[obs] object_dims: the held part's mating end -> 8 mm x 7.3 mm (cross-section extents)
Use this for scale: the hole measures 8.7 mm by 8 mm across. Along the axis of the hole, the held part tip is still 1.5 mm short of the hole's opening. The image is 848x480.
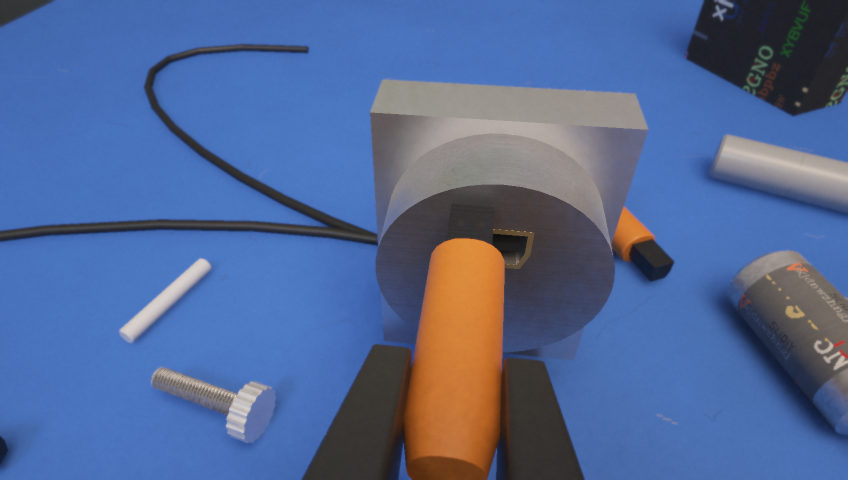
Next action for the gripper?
Move the held part 6.5 mm to the right and 8.8 mm further from the camera. Then guide it straight in.
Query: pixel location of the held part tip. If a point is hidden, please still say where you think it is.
(471, 219)
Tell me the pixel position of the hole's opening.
(503, 249)
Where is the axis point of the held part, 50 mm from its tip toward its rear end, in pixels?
(446, 472)
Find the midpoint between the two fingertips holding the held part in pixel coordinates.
(456, 369)
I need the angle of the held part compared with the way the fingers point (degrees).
1 degree
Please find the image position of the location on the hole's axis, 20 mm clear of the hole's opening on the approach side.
(502, 325)
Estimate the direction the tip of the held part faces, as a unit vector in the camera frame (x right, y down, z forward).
[0.14, -0.66, 0.74]
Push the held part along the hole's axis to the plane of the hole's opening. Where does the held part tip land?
(471, 214)
